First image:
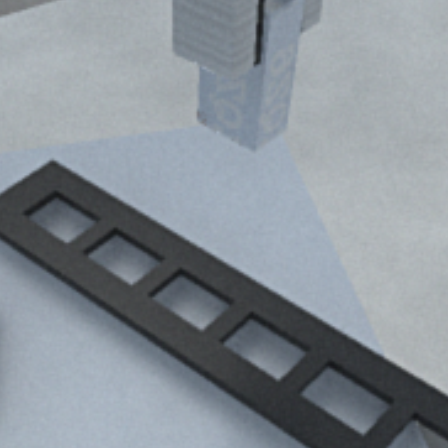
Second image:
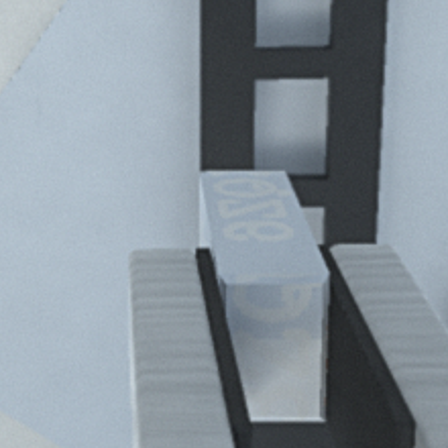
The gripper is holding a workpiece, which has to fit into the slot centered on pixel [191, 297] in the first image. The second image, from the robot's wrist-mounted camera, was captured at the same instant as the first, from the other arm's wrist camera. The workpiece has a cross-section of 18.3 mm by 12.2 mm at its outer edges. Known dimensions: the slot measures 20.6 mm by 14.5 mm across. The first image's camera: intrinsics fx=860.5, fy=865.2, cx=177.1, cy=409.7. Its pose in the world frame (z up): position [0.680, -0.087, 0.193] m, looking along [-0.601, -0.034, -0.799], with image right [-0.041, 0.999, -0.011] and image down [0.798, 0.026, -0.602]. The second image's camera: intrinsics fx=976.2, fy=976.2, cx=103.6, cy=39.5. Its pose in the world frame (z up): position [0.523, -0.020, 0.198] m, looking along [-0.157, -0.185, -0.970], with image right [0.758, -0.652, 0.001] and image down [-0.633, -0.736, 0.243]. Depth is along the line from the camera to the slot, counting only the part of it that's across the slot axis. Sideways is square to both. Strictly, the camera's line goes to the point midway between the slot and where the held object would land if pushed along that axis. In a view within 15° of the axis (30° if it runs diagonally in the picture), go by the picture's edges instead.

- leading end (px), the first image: x=241, y=128
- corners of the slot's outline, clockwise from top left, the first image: x=146, y=294, x=180, y=267, x=235, y=301, x=201, y=330
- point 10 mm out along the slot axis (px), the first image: x=191, y=271
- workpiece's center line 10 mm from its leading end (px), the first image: x=244, y=91
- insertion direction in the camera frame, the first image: [0.01, 0.60, 0.80]
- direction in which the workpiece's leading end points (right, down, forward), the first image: [-0.02, 0.61, 0.79]
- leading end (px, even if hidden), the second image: x=240, y=228
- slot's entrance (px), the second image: x=292, y=130
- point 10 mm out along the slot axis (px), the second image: x=302, y=148
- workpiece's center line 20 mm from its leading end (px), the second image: x=257, y=293
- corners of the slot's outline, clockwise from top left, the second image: x=255, y=80, x=331, y=78, x=328, y=179, x=254, y=181
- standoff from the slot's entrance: 47 mm
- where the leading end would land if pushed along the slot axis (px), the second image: x=207, y=123
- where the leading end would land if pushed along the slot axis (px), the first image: x=233, y=269

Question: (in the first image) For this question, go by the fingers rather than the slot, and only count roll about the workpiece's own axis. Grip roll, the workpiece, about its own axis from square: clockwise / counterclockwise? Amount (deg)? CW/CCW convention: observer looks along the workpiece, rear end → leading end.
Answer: 0 degrees

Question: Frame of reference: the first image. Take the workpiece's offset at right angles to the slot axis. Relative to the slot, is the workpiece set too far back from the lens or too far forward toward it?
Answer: Too far back from the lens, 12 mm.

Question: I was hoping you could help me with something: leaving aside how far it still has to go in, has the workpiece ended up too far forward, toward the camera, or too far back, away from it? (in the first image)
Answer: back

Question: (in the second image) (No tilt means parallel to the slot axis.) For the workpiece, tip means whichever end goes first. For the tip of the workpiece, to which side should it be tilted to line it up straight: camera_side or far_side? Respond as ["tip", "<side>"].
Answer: ["tip", "camera_side"]
